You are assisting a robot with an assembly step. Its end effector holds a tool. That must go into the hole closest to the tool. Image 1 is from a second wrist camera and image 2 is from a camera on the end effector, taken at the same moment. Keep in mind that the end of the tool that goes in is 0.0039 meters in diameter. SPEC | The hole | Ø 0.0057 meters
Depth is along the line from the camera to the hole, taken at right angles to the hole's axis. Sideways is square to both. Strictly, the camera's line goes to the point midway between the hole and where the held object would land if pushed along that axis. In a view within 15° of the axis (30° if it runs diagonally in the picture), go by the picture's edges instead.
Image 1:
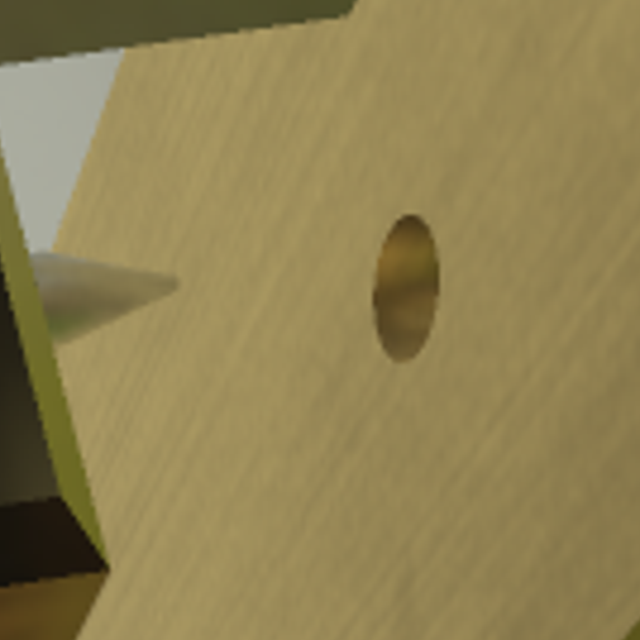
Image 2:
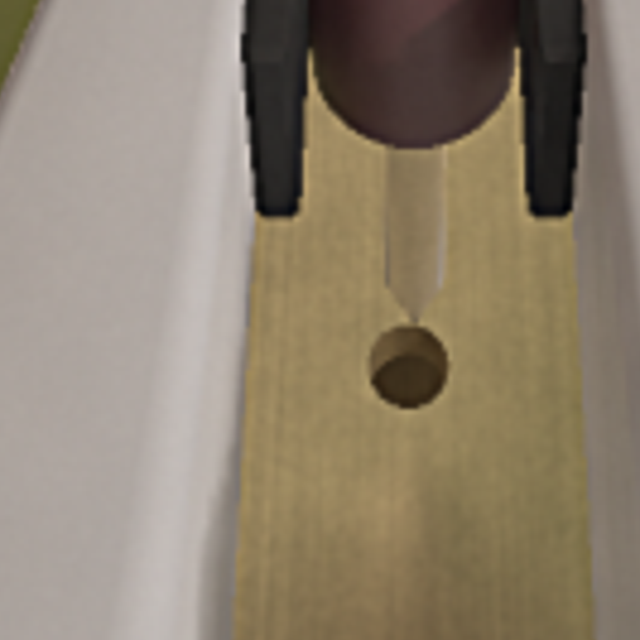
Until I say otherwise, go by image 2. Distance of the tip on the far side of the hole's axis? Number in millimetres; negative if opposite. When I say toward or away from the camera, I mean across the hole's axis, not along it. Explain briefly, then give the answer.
Image 2: tip at x=414, y=318, hole at x=408, y=366
Image 1: tip at x=176, y=283, hole at x=405, y=290
Let g be the gap along the axis, d the offset away from image 2's camera, and s the offset to the right in image 2
s ≈ 0.4 mm
In image 2 it looks 2.7 mm out along the axis: 0.42 g + 0.91 d = 2.7
In image 1 it looks 8.9 mm out along the axis: 0.89 g + 0.37 d + 0.27 s = 8.9
Solving: g = 10.7 mm, d = -2.0 mm
=> -2.0

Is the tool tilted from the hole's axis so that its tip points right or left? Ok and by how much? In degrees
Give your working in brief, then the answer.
Tip at x=414, y=318
30 mm back along its center line: x=413, y=52
If it were straight, that would be at x=414, y=52
The difference has a component of 0.2 px left
At about 17.66 px/mm, that's 0.2 / 17.66 = 0.0 mm
Its rear end leans asin(0.0 / 30) = 0° that way
=> 0°
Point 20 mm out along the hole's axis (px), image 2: x=408, y=213
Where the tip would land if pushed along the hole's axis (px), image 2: x=414, y=397
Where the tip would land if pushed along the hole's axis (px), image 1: x=424, y=246

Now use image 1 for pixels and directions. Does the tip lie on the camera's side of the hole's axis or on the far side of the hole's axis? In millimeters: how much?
Camera's side, 1.5 mm

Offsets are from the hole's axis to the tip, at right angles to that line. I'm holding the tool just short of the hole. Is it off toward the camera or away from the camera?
It's off toward the camera.
